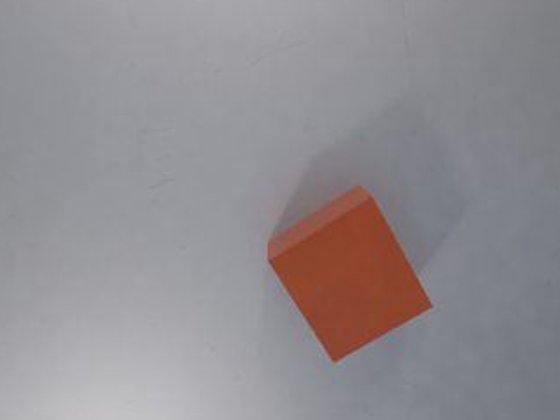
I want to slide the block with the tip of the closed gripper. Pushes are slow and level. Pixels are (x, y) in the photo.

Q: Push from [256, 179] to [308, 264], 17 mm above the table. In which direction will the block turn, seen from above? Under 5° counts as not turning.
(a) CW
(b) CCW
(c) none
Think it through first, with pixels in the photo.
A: In the photo, it goes mostly down.
The center of mass is at [346, 272].
The push's line passes left of the center of mass.
Pushing down, left of the center of mass, turns it counterclockwise.
Answer: b
